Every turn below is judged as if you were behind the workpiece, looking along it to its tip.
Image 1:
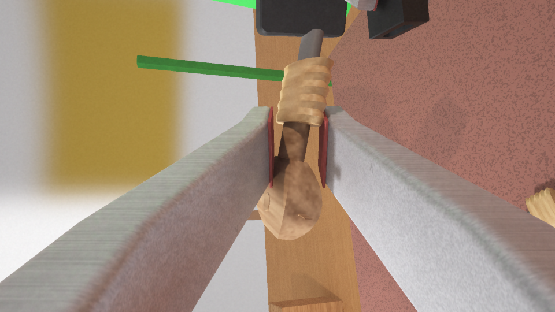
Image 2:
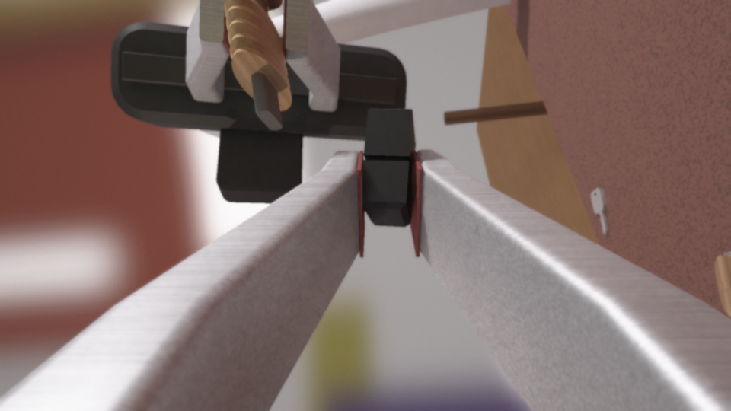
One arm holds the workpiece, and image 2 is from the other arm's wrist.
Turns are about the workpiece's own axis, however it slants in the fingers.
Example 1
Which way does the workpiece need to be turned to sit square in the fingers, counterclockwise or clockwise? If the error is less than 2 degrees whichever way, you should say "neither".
Counterclockwise
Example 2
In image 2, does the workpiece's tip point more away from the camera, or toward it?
Toward
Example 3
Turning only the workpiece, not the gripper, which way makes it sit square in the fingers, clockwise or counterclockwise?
Counterclockwise
